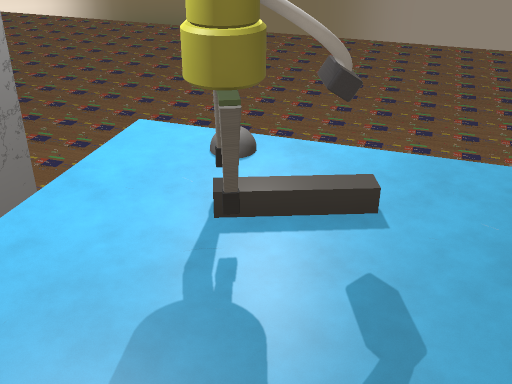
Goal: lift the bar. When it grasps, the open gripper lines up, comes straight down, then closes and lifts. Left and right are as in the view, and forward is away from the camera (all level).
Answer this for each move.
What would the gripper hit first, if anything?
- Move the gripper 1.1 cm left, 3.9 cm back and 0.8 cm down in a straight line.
The bar
